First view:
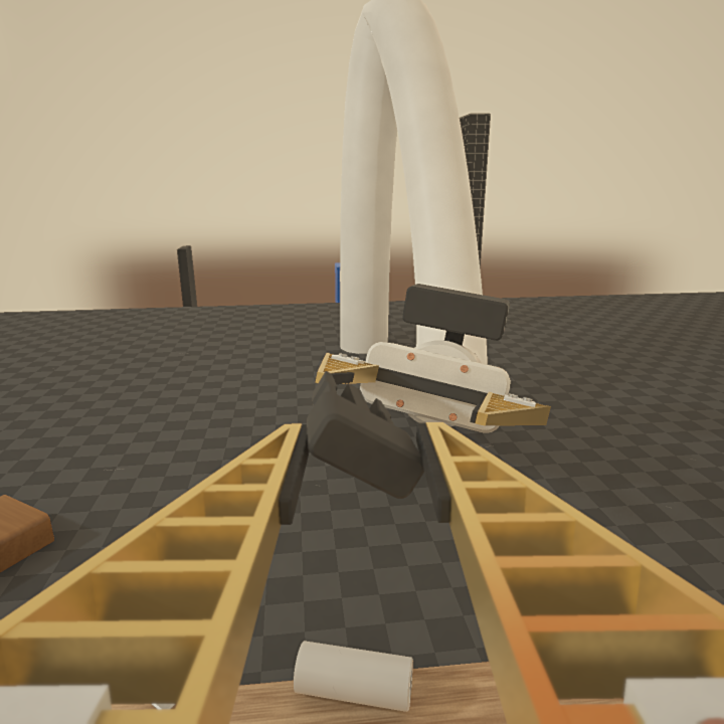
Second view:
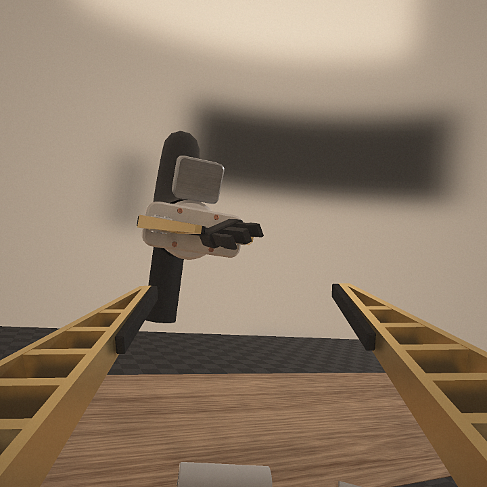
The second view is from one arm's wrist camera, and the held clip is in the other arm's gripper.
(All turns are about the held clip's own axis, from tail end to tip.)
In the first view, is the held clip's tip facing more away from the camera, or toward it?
Away
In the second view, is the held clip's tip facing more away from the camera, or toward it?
Toward
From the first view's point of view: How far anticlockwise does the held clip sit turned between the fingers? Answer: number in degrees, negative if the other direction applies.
-32
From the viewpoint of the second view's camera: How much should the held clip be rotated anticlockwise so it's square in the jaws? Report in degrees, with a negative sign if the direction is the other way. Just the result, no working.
-32
